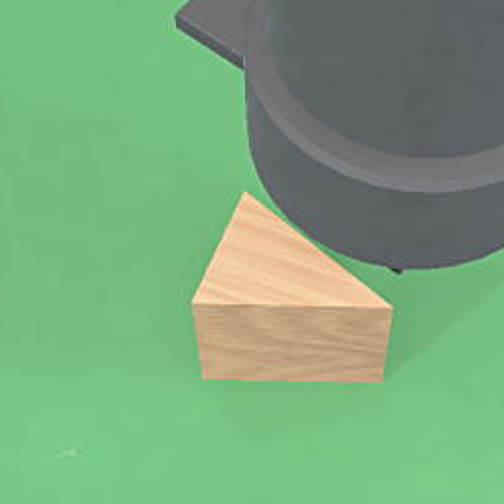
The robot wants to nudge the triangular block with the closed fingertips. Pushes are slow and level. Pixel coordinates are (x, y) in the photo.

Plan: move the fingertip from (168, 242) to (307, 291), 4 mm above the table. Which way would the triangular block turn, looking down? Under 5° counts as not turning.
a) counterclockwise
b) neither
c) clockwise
c
